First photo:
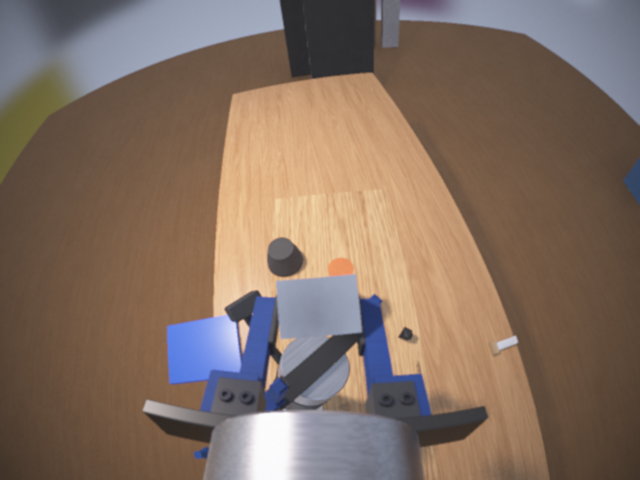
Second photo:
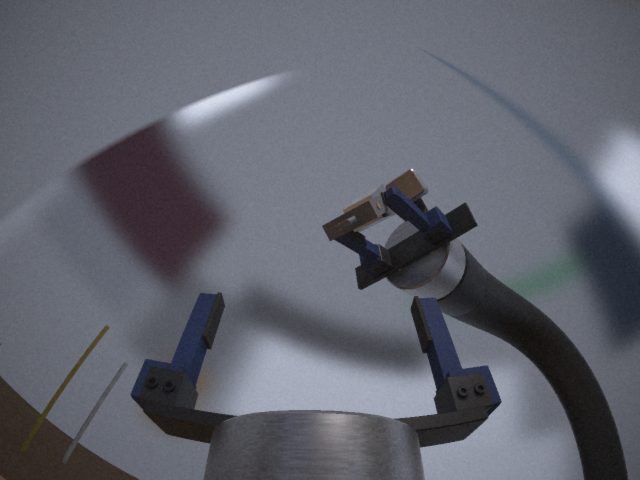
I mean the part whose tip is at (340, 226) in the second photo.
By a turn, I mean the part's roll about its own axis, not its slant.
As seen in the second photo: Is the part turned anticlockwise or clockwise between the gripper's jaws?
clockwise
